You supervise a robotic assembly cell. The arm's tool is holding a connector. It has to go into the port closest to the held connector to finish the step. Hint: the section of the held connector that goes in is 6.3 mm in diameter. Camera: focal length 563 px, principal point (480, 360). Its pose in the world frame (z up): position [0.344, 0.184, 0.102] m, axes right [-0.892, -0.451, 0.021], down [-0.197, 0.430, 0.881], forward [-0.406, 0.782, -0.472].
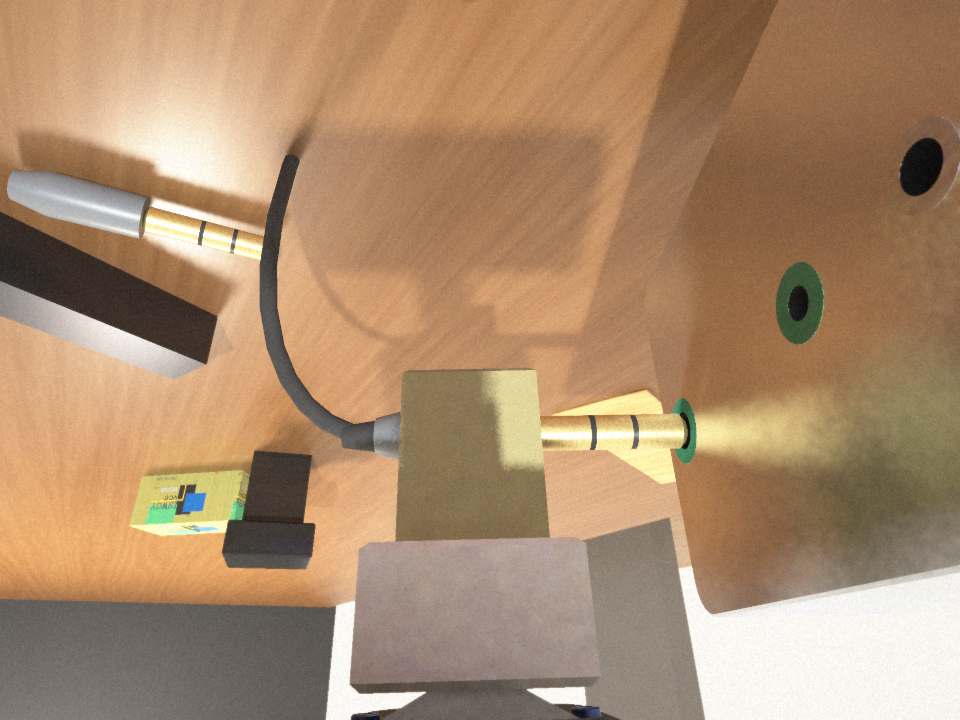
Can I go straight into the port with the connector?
Yes. It's lined up and straight, so guide it straight in.
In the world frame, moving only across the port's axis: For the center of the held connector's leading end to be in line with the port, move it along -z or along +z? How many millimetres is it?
0.0 mm
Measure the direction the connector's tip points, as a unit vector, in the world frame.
[-0.90, -0.44, 0.00]
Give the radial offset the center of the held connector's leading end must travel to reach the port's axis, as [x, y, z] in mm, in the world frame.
[0.0, 0.0, 0.0]
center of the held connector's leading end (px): (682, 430)
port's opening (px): (683, 430)
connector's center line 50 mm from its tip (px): (409, 435)
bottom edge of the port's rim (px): (684, 449)
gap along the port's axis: 0.2 mm
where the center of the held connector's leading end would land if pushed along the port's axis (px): (683, 430)
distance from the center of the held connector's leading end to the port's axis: 0.0 mm
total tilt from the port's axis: 0.1°
